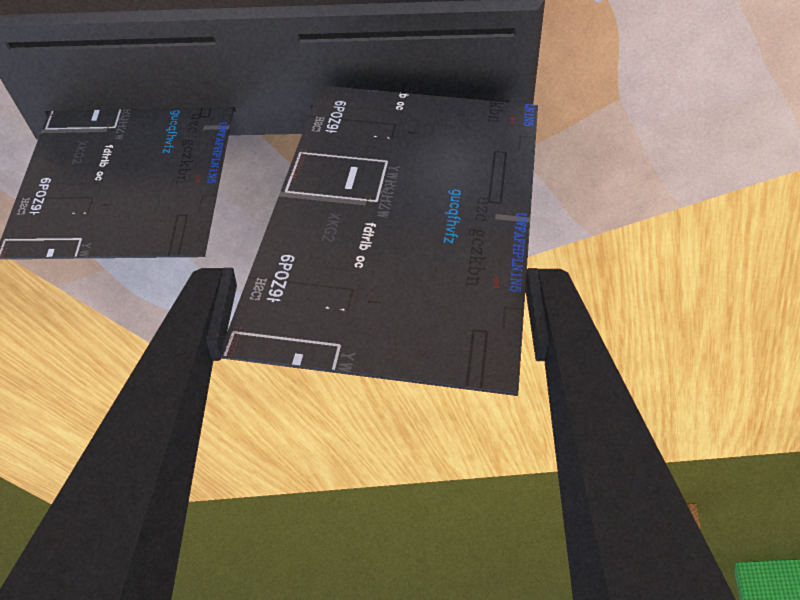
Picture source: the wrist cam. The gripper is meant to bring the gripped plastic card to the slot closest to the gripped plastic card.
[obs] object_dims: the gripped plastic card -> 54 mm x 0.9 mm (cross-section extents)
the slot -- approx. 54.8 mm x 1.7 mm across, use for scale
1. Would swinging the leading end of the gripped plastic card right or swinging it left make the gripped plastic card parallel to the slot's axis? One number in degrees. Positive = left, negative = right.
7

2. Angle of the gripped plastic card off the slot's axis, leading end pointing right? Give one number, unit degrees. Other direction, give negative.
7

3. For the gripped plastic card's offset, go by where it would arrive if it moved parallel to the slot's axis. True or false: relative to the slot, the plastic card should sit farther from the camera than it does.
False

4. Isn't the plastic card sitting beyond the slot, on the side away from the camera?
Yes

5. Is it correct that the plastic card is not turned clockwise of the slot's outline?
No

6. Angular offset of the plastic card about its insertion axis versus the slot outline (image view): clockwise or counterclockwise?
clockwise

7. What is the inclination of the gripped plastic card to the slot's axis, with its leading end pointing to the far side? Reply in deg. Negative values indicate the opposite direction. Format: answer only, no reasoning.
8

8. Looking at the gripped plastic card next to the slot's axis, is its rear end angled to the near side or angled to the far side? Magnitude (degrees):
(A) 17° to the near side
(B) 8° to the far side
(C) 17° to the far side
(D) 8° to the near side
D

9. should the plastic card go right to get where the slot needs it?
no

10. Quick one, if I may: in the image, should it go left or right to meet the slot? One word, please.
left

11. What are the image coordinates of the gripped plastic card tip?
x=427, y=96

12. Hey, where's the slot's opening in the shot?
x=405, y=35

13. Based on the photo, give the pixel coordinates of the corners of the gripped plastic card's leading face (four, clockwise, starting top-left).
x=326, y=85, x=532, y=104, x=531, y=107, x=326, y=88

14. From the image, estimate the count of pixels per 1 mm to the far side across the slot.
3.2

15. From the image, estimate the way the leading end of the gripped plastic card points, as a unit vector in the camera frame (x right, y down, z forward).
[0.15, -0.74, 0.65]

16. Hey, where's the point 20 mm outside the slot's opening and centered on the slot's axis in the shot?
x=404, y=89

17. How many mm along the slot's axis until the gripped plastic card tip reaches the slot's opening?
18.2 mm

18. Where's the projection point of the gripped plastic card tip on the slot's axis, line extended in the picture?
x=404, y=84

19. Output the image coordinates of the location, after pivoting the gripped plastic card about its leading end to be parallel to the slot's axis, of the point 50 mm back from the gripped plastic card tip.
x=426, y=259

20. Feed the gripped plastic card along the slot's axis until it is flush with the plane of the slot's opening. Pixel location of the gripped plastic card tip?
x=428, y=47
